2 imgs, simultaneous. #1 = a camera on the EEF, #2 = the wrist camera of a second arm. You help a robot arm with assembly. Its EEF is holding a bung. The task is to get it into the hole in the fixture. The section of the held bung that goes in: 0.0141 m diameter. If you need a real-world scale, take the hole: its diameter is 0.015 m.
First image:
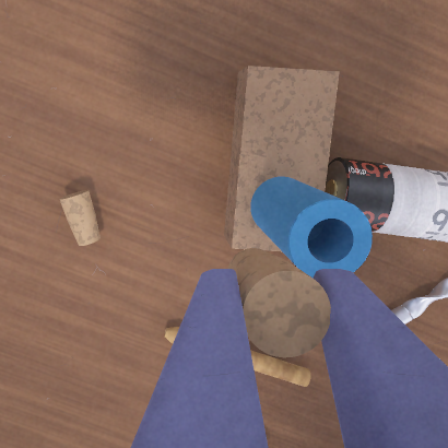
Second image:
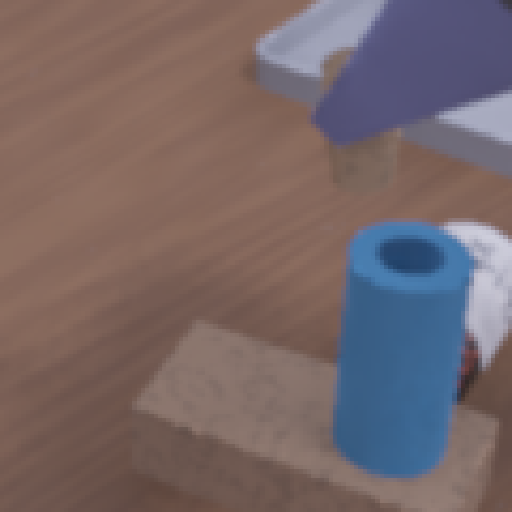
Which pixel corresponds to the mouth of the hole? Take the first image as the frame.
[330, 240]

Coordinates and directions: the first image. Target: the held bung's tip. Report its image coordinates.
[252, 272]

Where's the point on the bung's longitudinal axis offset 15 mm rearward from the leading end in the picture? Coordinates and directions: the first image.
[270, 294]

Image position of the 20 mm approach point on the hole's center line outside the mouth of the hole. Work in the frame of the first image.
[358, 260]

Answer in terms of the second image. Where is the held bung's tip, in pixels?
[362, 178]

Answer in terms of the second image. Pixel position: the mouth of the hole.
[410, 255]

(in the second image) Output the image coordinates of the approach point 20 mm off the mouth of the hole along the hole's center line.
[419, 183]

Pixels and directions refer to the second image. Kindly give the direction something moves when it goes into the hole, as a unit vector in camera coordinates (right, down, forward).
[0.11, 0.83, 0.55]

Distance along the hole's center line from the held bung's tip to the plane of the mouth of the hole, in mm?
42.0 mm

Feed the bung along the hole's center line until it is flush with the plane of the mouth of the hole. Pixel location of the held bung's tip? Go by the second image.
[346, 341]

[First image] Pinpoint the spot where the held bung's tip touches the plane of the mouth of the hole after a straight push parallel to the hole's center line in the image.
[224, 227]

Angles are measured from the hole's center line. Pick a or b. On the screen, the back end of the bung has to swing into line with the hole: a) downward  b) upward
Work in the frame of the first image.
a

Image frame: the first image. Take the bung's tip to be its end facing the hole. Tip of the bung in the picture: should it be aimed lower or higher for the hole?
higher

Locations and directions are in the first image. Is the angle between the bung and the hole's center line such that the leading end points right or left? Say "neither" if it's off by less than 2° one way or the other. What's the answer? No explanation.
neither

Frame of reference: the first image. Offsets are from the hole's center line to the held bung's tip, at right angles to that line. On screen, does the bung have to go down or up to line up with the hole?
Down

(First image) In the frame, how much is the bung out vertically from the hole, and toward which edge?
4.4 mm, toward the top edge

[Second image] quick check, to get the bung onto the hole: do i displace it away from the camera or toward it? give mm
away from the camera, 33.0 mm

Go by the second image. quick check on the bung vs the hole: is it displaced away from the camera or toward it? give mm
toward the camera, 33.0 mm
